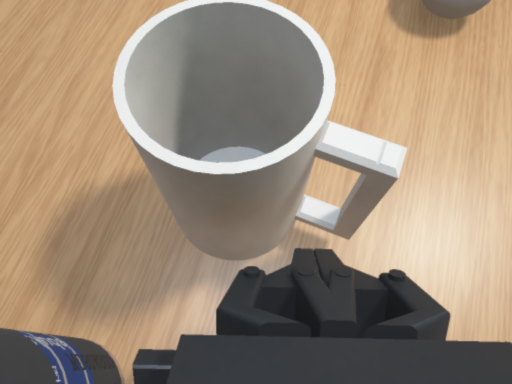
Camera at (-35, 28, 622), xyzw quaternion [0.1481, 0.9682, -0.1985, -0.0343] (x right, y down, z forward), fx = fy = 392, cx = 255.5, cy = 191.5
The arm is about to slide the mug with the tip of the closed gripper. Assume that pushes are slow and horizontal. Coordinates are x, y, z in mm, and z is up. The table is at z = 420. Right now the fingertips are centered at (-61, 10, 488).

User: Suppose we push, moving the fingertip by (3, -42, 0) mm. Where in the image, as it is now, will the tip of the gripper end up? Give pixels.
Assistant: (264, 176)

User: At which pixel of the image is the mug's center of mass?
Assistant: (246, 165)

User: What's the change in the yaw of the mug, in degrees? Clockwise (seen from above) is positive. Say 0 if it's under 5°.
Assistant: 0
